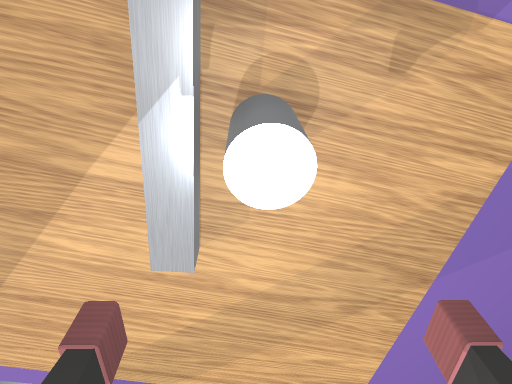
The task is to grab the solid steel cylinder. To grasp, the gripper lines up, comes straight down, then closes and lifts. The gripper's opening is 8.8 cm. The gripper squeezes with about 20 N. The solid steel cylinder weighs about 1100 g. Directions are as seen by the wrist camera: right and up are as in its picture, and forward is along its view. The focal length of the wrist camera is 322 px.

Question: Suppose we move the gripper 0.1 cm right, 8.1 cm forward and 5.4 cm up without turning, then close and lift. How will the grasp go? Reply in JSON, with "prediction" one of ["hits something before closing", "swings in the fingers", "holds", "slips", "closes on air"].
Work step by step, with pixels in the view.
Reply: Open fingertips: (188, 159) and (351, 161)
Their height above the table: 6.4 cm
Way in: clear.
The fingers overlap it by 0.8 cm from their tips.
Width at the pads: 4.8 cm
Once gripped, the pads press on it head-on.
Weight: about 1100 g
Center of mass: (266, 146), 0.2 cm horizontally from the middle of where it's gripped
The pads can hold that.
Answer: {"prediction": "holds"}

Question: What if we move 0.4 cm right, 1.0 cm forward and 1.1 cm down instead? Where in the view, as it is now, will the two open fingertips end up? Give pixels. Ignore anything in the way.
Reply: (150, 342) and (425, 340)

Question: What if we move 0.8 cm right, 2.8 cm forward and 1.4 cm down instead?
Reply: (176, 331) and (411, 329)

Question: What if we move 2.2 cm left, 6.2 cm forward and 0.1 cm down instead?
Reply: (130, 271) and (314, 271)

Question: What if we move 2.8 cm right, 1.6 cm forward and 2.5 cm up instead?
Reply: (227, 228) and (484, 229)

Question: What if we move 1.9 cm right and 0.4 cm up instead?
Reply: (190, 306) and (493, 305)
